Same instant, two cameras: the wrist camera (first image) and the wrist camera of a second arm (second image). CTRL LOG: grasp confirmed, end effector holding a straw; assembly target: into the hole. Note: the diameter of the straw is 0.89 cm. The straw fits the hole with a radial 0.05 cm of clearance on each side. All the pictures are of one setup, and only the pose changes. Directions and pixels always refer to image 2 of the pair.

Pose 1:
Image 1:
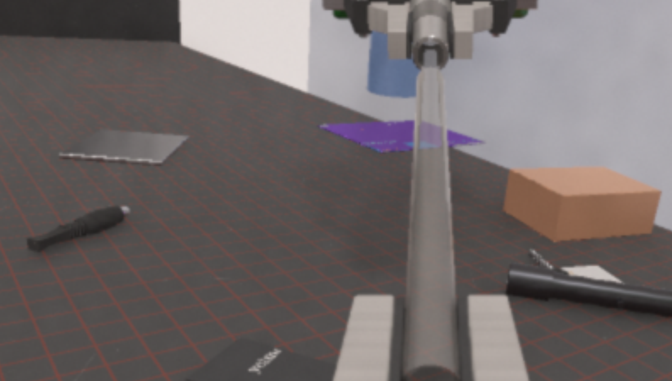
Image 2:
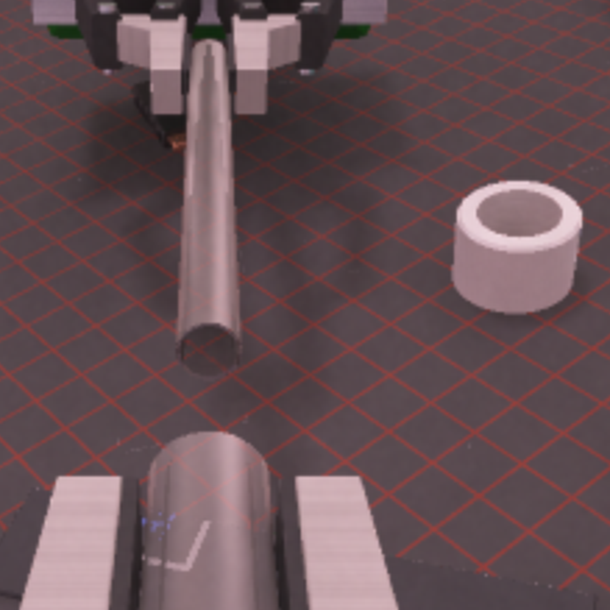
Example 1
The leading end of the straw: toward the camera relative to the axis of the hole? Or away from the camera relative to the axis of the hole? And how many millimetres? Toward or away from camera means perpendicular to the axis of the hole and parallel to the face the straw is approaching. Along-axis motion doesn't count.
0.0 mm

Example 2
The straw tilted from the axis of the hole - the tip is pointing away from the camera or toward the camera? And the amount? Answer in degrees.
0°

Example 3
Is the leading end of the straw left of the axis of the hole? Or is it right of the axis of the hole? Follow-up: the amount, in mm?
0.0 mm

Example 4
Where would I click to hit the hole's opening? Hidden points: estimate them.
(208, 478)

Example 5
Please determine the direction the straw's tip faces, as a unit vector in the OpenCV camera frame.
[0.00, 0.58, -0.81]

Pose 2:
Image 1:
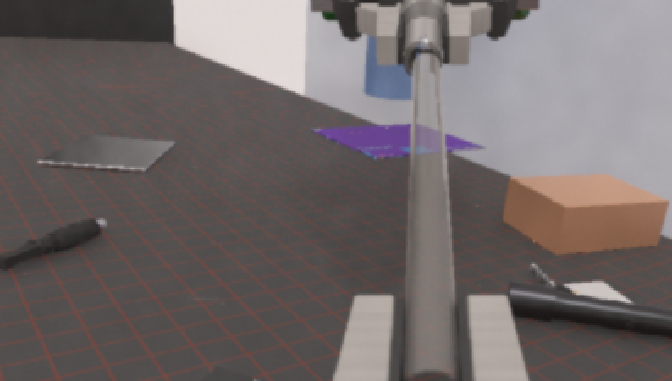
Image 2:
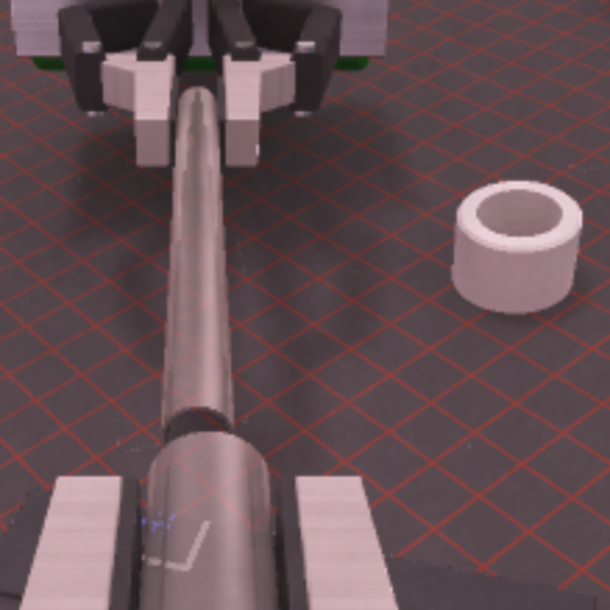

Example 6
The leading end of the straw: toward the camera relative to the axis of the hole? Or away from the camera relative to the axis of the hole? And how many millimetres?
Toward, 0.4 mm

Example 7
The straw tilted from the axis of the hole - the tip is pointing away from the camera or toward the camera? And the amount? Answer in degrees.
Toward, 2°

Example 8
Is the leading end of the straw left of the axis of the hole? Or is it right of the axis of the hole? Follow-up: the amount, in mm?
Left, 1.3 mm

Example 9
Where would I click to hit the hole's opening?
(208, 478)

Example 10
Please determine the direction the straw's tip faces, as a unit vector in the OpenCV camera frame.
[0.01, 0.55, -0.84]
